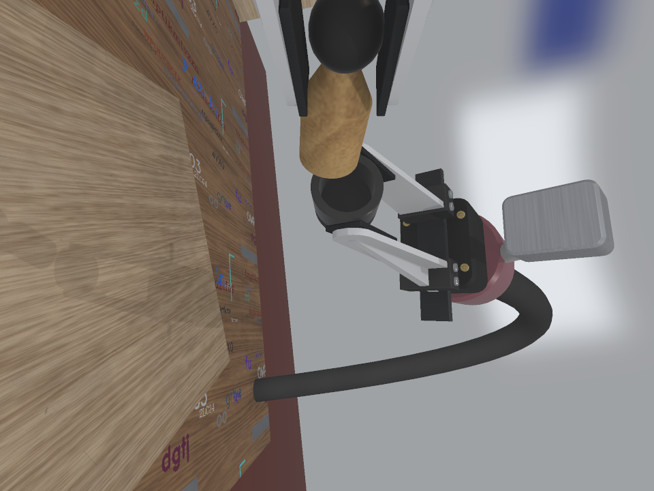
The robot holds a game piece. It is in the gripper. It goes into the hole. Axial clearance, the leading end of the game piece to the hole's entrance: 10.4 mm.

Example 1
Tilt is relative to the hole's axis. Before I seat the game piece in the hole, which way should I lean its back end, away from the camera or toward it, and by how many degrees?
Toward the camera, by 19 degrees.

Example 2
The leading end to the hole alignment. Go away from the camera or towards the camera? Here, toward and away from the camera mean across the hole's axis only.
towards

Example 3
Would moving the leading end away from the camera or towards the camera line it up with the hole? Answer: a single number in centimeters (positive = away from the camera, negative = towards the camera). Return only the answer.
-0.6

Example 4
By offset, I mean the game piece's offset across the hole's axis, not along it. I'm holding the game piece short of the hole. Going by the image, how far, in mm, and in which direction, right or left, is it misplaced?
7 mm, left

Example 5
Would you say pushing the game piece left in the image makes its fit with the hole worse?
Yes

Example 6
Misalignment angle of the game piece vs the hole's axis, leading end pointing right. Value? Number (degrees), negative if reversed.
-8

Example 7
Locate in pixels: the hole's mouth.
[346, 185]

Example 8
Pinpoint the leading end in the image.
[328, 157]

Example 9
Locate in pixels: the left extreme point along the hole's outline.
[319, 185]

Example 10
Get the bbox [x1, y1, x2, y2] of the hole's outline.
[319, 159, 374, 211]

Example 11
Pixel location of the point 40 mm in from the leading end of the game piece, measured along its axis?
[345, 37]

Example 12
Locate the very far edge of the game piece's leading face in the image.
[327, 137]

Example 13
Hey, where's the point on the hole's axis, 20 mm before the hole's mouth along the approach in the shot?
[348, 160]

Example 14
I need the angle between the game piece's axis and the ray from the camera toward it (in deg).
46 deg

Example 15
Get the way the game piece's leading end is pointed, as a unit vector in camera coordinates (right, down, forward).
[-0.09, 0.52, 0.85]

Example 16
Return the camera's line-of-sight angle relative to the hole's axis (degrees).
23 deg

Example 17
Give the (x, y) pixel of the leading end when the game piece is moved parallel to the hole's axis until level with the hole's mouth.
[329, 170]

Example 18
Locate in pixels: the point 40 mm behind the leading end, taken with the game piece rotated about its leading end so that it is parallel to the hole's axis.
[323, 75]

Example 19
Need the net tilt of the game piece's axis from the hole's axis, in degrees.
20 deg
